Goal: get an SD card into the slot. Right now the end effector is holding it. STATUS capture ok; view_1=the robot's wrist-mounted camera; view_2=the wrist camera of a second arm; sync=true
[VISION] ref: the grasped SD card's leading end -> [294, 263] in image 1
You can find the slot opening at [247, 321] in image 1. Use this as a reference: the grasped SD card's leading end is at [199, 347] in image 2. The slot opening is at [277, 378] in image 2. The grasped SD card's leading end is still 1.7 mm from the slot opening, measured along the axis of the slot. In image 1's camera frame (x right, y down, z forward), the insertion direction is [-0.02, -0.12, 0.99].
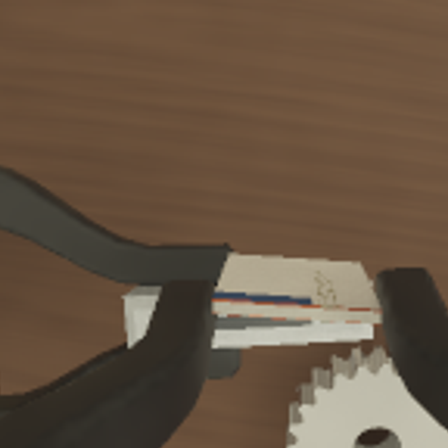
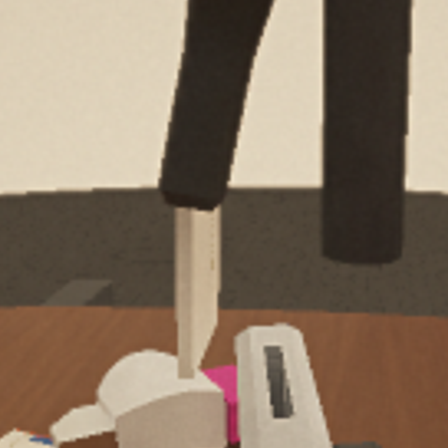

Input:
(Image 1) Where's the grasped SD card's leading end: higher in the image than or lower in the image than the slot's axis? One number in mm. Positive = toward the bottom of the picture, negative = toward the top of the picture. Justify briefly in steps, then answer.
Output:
Leading end at [294, 263], slot at [247, 321]
Gap along the axis ≈ 1.7 mm
Pushed straight in, it lands at [294, 262]
Its miss has a component of 59.4 px toward the top of the picture
Scale that way ≈ 5.28 px/mm
Offset = 59.4 / 5.28 = 11.2 mm
So: -11.2
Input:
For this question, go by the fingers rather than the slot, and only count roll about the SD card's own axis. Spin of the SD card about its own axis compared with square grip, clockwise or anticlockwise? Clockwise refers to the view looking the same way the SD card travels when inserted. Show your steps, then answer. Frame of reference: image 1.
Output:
Across its leading end, its midline runs from [229, 259] to [359, 268]
Square in the fingers, that would run from [229, 267] to [359, 259]
So it's rolled about 7° clockwise
So: clockwise
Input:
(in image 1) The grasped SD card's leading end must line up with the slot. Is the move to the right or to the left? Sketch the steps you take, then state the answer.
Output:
Leading end at [294, 263], slot at [247, 321]
Gap along the axis ≈ 1.7 mm
Pushed straight in, it lands at [294, 262]
Its miss has a component of 47.6 px to the right
Scale that way ≈ 5.35 px/mm
Offset = 47.6 / 5.35 = 8.9 mm
So: left
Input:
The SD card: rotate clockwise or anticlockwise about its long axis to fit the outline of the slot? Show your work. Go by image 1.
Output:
Across its leading end, its midline runs from [229, 259] to [359, 268]
Matched to the slot, that would run from [229, 267] to [359, 259]
So it's rolled about 7° clockwise
So: anticlockwise
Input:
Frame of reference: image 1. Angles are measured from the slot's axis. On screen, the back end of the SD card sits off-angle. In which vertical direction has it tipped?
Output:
Down
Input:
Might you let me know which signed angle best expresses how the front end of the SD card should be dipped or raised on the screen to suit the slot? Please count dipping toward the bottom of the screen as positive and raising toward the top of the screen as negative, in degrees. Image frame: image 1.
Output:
+5°
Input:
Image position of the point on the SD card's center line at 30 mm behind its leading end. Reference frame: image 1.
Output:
[297, 308]
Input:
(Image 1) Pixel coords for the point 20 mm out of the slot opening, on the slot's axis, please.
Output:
[240, 348]
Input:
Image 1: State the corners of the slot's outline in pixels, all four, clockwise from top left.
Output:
[182, 318], [312, 311], [313, 325], [183, 331]
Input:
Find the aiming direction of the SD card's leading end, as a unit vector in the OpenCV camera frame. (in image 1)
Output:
[-0.03, -0.21, 0.98]
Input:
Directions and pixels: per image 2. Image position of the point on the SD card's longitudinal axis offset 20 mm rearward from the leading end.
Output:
[200, 213]
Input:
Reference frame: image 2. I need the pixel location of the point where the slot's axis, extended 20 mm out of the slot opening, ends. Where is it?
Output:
[269, 234]
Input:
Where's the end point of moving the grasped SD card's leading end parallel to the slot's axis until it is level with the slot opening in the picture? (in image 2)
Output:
[200, 358]
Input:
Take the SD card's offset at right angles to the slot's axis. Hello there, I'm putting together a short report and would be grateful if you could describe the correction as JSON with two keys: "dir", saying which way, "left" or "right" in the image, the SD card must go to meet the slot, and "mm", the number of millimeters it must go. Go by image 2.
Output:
{"dir": "right", "mm": 10.6}
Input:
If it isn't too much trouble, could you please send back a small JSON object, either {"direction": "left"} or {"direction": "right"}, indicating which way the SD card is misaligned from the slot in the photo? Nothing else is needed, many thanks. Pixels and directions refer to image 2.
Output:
{"direction": "left"}
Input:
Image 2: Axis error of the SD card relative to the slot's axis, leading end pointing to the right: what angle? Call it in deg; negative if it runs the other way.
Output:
-5
